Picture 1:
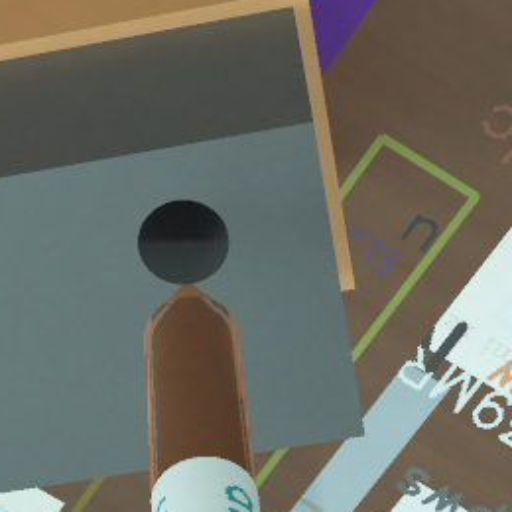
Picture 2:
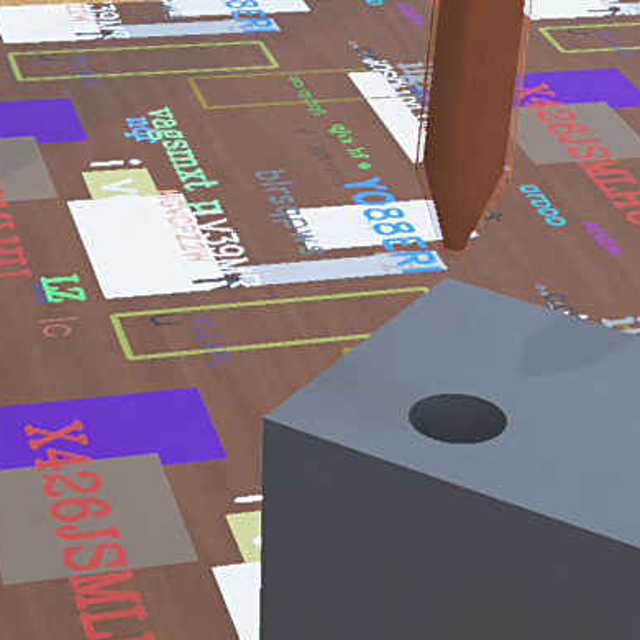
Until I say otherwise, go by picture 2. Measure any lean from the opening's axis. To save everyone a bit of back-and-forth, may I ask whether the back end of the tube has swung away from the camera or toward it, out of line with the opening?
Away
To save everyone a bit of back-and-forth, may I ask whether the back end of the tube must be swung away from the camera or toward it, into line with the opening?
Toward
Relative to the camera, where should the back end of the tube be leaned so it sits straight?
Toward the camera
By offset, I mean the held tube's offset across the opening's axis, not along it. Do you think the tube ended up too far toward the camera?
Yes
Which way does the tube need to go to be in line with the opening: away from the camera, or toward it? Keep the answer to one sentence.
It needs to go away from the camera.
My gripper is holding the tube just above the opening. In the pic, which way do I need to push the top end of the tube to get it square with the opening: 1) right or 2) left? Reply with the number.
2
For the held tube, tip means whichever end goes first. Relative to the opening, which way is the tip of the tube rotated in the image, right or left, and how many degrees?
Left, 2 degrees
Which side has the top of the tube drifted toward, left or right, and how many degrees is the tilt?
Right, 2°
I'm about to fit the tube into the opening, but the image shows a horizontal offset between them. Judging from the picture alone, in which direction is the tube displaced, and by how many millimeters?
Left, 1.9 mm.
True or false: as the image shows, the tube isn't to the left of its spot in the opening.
False
